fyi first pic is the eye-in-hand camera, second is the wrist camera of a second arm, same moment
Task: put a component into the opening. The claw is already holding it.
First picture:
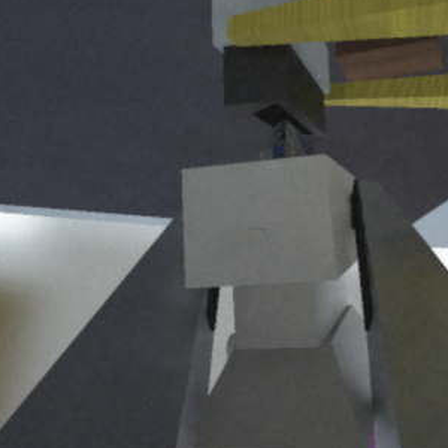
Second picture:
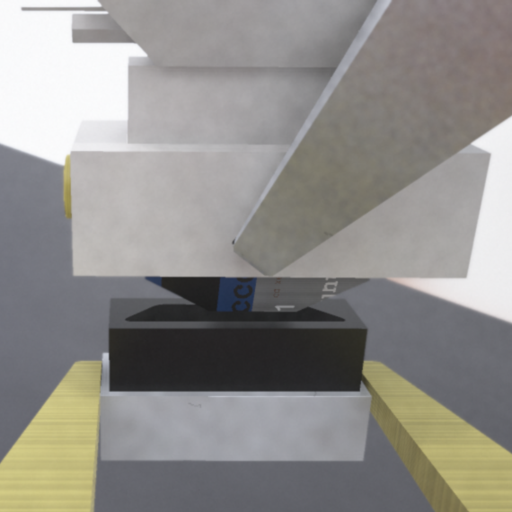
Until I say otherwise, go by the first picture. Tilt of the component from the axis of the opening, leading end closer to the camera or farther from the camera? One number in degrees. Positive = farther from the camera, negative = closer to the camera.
1
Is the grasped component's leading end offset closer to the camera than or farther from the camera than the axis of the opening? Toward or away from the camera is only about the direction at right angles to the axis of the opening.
Closer
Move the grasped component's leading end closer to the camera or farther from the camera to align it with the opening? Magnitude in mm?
Farther, 3 mm
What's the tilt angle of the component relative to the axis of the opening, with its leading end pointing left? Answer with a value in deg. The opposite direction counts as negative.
2
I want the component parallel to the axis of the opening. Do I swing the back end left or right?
Left
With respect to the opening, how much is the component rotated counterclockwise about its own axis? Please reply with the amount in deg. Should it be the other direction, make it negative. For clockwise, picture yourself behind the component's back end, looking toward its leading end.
0
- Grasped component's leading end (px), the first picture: [288, 127]
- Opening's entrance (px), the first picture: [283, 123]
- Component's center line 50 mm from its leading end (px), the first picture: [306, 371]
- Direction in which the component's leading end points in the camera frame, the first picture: [-0.08, -0.98, 0.19]
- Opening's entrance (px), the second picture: [232, 312]
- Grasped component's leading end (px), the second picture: [251, 307]
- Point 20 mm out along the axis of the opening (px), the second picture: [238, 200]
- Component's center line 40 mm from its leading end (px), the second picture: [270, 64]
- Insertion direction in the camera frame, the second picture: [0.00, 0.95, 0.33]
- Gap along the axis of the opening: 2 mm
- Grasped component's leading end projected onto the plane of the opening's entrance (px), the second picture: [250, 316]
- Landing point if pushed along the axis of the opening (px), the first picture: [288, 120]
